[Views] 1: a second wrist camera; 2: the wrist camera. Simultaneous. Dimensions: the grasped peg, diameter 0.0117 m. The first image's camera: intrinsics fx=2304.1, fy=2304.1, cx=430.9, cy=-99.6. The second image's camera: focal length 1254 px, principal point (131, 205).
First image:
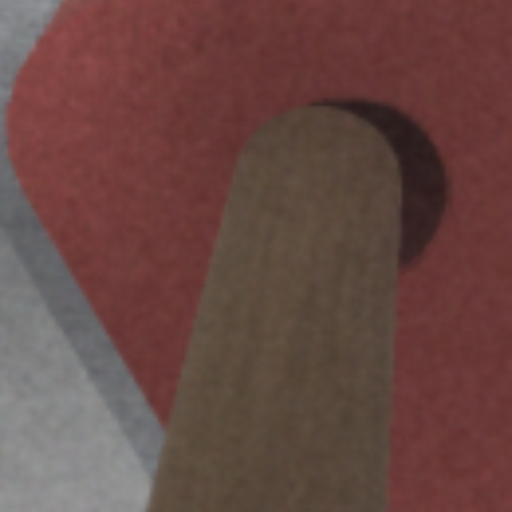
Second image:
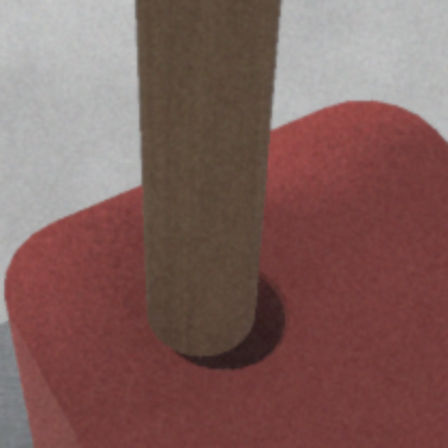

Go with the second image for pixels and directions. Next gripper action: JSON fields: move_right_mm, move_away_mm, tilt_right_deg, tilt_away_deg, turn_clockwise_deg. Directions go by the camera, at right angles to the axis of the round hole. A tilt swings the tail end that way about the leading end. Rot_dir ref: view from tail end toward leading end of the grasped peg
{"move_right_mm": 2.4, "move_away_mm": -0.4, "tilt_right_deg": 0, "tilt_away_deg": 0, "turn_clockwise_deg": 0}
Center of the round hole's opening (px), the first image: (352, 192)
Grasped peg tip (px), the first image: (317, 186)
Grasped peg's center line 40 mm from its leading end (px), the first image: (278, 440)
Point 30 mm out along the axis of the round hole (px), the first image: (333, 370)
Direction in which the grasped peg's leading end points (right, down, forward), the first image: [0.00, -0.21, 0.98]
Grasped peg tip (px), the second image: (200, 309)
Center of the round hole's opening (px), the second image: (223, 314)
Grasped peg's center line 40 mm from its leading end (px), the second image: (207, 41)
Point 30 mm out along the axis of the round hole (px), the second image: (232, 127)
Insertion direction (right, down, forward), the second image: [0.03, 0.62, 0.79]
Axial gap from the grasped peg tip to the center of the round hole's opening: 0.2 mm
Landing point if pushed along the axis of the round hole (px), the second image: (200, 310)
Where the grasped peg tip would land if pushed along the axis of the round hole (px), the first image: (317, 185)
